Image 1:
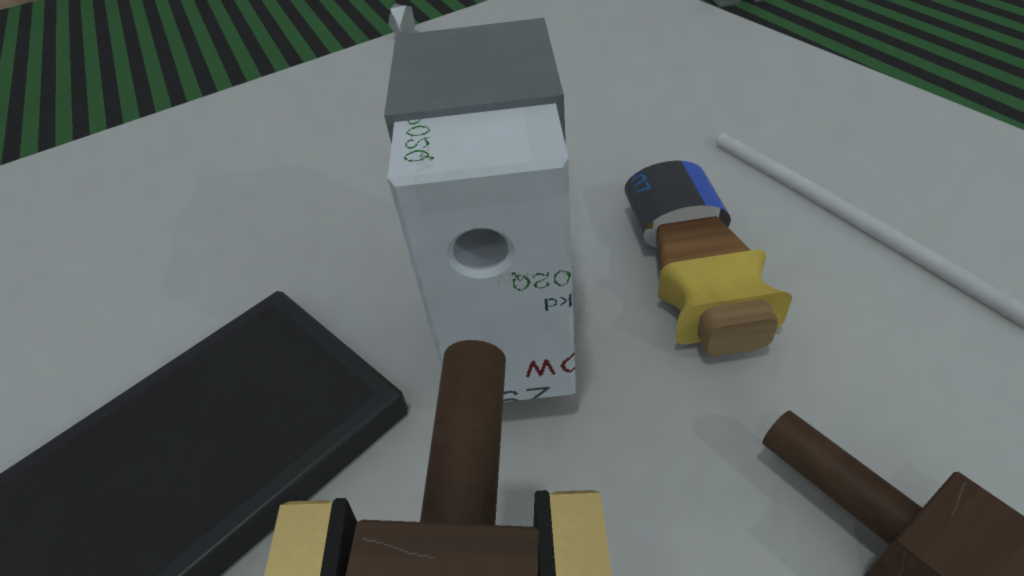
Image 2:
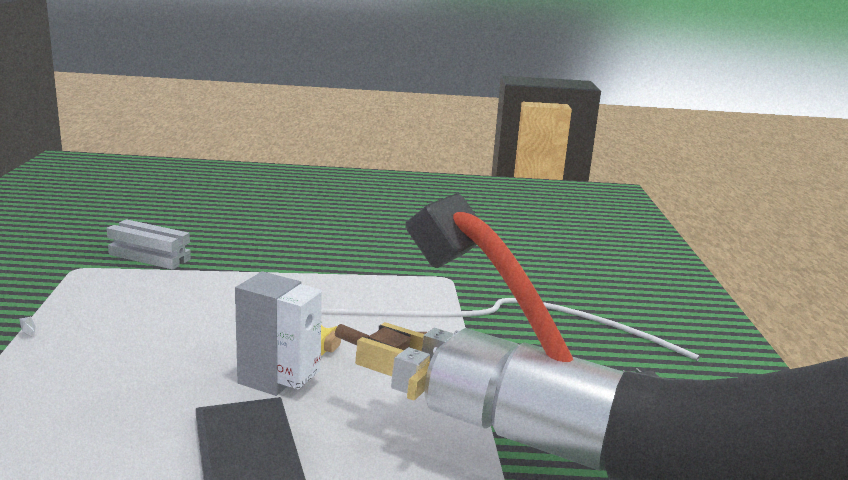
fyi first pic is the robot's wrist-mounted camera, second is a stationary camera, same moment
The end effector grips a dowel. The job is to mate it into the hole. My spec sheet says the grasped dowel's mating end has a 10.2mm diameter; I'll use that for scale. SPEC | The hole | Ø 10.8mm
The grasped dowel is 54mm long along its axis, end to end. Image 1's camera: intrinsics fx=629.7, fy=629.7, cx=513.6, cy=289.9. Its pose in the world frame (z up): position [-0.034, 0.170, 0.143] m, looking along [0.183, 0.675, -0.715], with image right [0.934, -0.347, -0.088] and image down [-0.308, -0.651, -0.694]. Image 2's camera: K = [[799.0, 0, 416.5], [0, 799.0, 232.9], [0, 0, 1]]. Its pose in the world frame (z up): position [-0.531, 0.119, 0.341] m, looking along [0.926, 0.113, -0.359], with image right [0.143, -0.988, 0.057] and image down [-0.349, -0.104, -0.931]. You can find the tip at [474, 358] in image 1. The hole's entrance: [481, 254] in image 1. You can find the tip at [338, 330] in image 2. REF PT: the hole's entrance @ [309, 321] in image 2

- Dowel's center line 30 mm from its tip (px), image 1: [455, 545]
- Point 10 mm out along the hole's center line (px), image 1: [482, 290]
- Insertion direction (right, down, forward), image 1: [-0.07, -0.71, 0.70]
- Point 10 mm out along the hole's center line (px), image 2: [321, 324]
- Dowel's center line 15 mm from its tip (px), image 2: [355, 337]
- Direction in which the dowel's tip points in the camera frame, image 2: [-0.85, -0.28, 0.45]
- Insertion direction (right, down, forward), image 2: [-0.91, -0.20, 0.37]
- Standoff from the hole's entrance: 25.7 mm
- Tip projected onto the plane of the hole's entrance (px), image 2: [308, 321]
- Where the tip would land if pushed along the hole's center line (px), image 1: [471, 253]
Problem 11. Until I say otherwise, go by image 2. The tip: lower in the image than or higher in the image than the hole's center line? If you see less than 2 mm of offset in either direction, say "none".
none
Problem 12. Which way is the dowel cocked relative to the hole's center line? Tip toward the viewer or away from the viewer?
Away
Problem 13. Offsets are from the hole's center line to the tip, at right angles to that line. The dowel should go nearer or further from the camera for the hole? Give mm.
Further, 1.8 mm.
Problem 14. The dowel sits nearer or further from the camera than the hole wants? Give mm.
Nearer, 1.8 mm.
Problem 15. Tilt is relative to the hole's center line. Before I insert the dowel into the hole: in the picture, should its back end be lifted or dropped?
Lifted
